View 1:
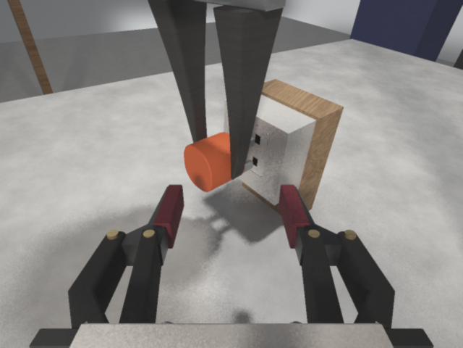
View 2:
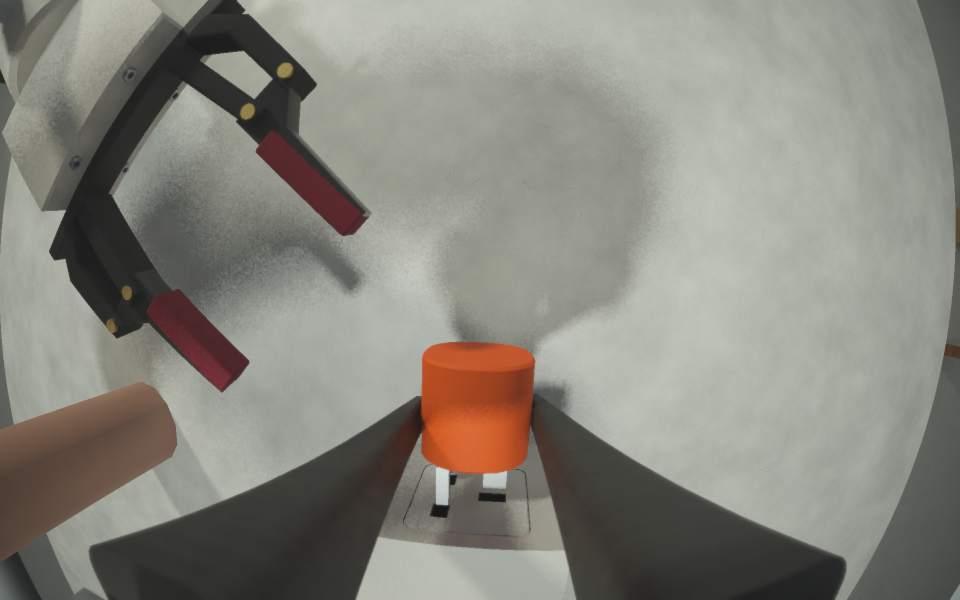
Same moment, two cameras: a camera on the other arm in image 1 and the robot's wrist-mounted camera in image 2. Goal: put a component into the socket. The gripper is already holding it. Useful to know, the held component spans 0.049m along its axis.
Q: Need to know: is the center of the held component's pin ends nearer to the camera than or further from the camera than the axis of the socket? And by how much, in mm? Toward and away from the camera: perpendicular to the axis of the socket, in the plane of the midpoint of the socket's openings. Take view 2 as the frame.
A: 0.8 mm further
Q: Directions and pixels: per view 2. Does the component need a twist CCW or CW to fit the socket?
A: It needs a 2.4° twist CW.
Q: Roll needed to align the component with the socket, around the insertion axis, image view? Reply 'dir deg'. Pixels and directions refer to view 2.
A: cw 2.4
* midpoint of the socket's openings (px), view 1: [248, 145]
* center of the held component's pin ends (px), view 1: [244, 148]
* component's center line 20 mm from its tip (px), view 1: [226, 156]
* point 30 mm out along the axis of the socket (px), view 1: [221, 158]
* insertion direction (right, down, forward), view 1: [0.75, -0.39, 0.54]
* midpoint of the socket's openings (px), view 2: [471, 496]
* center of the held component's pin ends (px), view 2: [472, 485]
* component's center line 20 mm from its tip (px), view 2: [475, 436]
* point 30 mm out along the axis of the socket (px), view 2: [473, 420]
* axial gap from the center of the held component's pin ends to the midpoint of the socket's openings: 4.0 mm
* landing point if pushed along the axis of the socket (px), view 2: [472, 495]
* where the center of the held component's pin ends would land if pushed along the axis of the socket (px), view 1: [247, 146]
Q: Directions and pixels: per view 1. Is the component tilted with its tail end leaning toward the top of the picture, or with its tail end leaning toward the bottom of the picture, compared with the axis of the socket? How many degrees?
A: 0.7 deg up
